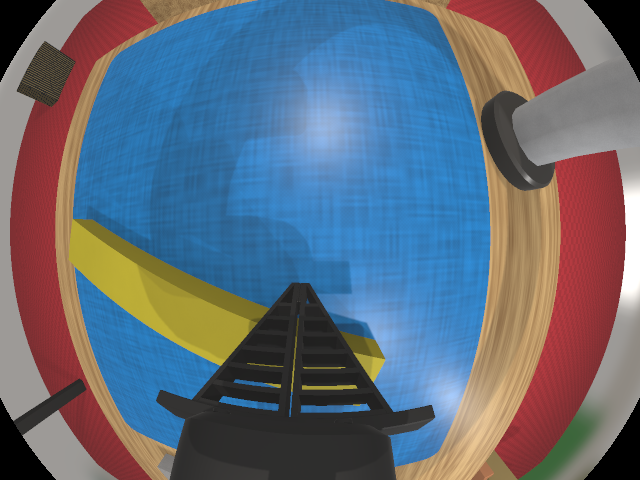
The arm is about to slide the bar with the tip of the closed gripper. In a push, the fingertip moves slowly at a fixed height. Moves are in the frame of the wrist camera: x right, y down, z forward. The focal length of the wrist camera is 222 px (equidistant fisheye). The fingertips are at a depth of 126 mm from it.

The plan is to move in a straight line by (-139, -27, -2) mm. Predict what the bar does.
It slides along with almost no turn.
